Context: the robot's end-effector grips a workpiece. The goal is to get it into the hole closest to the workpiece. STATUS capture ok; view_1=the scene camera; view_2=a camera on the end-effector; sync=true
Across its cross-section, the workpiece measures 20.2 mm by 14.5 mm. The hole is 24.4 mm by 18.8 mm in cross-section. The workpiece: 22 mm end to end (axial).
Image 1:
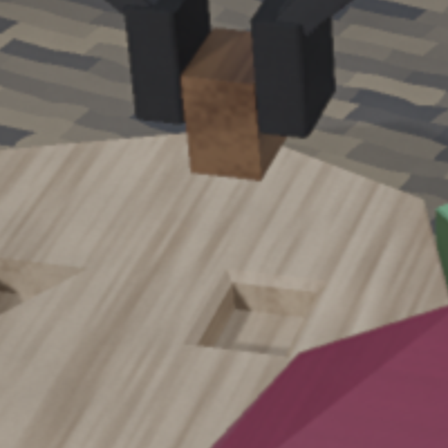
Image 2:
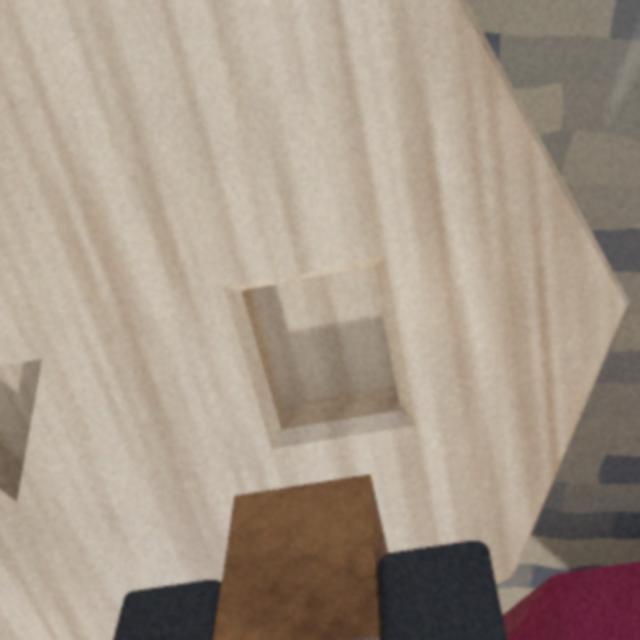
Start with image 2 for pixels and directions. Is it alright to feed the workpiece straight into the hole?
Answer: Yes. It's lined up and straight, so guide it straight in.

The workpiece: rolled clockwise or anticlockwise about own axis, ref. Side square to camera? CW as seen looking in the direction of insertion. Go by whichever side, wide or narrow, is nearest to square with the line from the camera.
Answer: Anticlockwise
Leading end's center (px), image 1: x=241, y=151
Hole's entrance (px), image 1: x=257, y=311
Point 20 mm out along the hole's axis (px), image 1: x=250, y=231
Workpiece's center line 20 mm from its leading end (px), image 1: x=234, y=64
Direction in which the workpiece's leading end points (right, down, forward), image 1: [-0.03, 0.82, 0.57]
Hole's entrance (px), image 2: x=324, y=359
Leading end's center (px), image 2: x=321, y=554
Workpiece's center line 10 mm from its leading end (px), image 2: x=320, y=623
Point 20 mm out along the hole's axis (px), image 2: x=322, y=441
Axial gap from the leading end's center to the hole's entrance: 40 mm
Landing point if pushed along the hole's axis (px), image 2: x=325, y=365
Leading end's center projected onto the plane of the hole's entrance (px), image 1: x=255, y=314
